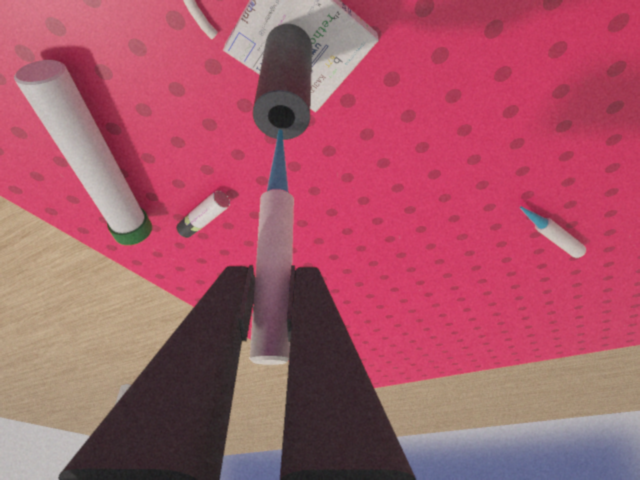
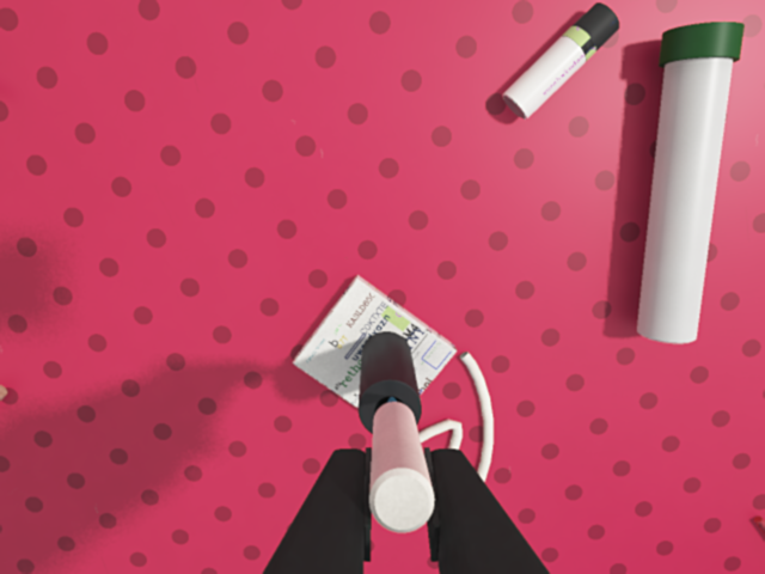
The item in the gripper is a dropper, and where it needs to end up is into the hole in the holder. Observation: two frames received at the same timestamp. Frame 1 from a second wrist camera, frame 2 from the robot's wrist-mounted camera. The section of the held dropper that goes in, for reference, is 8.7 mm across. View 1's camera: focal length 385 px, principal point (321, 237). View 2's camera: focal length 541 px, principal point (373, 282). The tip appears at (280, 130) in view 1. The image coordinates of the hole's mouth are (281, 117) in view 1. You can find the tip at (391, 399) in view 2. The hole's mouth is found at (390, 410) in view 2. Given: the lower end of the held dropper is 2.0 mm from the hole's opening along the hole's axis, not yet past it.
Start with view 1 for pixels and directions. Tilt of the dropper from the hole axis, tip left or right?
left

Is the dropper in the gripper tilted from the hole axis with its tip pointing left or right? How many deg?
left, 3°

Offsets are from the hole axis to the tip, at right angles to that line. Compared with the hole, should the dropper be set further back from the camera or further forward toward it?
Further forward

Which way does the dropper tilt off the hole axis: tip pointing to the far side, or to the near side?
near side

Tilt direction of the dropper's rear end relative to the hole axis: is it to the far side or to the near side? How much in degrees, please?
far side, 13°
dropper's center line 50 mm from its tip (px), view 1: (275, 244)
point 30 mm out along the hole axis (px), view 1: (275, 168)
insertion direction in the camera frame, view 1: [0.00, -0.79, 0.62]
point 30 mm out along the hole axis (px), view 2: (392, 455)
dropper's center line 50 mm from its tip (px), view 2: (395, 440)
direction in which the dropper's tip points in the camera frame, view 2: [0.01, 0.00, 1.00]
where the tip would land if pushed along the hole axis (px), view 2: (391, 397)
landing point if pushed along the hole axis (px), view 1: (280, 128)

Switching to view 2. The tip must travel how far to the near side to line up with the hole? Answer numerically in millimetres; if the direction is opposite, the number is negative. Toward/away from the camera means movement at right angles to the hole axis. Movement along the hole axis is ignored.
-5.1
